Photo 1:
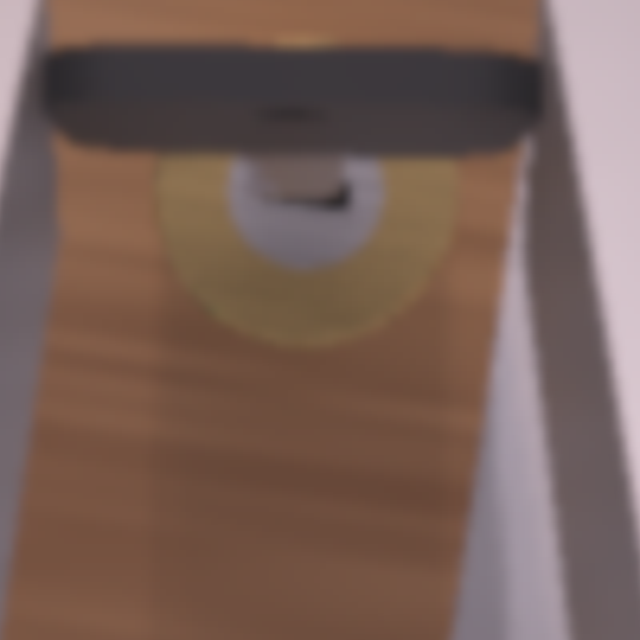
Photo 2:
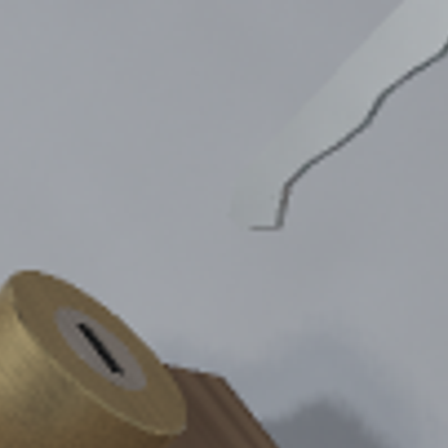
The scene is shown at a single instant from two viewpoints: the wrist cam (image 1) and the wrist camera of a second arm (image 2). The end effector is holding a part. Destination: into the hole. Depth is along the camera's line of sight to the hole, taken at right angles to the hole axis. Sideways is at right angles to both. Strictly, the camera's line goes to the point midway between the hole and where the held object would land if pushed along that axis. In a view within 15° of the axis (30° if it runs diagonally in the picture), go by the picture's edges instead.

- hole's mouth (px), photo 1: (305, 190)
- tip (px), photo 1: (291, 185)
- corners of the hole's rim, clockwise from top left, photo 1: (262, 168), (353, 181), (349, 213), (257, 199)
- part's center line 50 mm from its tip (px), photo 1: (292, 99)
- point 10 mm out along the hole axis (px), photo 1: (306, 179)
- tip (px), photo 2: (239, 224)
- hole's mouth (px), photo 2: (100, 349)
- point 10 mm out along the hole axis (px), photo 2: (160, 285)
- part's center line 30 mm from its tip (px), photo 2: (439, 13)
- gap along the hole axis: 20.6 mm
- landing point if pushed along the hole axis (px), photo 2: (113, 357)
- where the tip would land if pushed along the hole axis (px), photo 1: (291, 208)
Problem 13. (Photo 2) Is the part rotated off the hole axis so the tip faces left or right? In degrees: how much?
0°
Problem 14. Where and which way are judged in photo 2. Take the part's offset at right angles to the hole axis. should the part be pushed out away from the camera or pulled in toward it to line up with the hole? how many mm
pulled in toward the camera, 1.0 mm
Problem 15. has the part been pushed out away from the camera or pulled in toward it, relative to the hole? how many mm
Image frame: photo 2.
pushed out away from the camera, 1.0 mm
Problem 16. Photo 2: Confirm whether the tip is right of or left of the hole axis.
right
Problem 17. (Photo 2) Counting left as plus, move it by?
1.7 mm
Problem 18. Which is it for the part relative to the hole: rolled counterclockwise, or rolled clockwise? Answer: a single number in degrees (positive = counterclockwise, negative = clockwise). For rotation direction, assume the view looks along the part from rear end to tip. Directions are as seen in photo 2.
8
